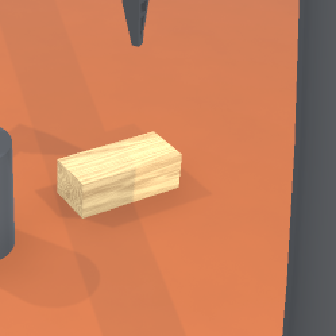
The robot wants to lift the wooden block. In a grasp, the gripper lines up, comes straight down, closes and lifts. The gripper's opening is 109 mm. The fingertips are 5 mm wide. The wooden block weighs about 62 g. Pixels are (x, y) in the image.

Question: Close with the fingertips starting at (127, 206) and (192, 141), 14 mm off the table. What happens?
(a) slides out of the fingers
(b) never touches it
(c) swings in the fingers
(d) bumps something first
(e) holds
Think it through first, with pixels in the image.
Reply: Way in: clear.
The fingers overlap it by 16 mm from their tips.
They meet a corner or a slope.
That's too steep for friction to hold.
Answer: a
